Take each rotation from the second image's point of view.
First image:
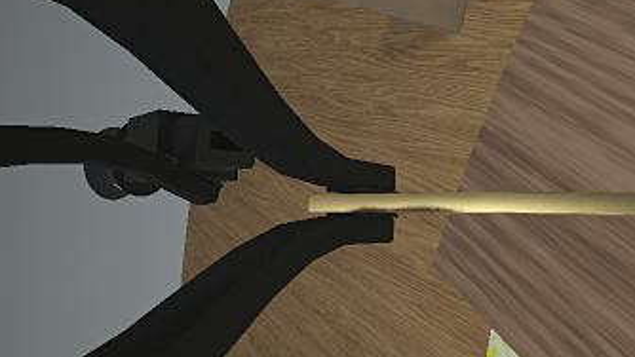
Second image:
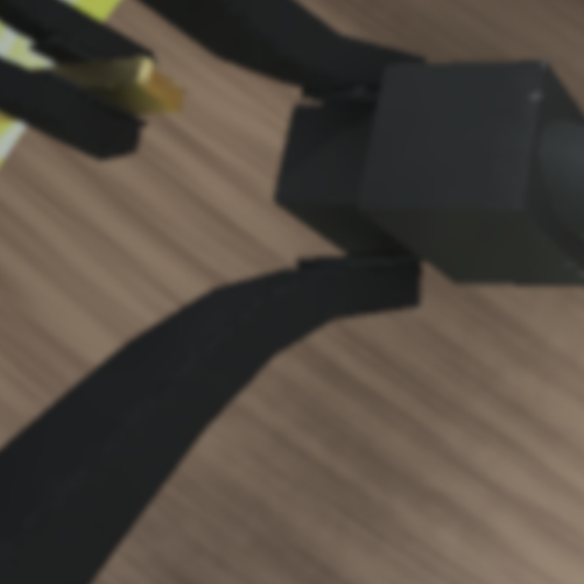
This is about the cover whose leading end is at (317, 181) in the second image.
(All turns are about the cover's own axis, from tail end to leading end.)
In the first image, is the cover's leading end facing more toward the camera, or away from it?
Toward
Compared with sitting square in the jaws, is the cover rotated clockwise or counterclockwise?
Clockwise
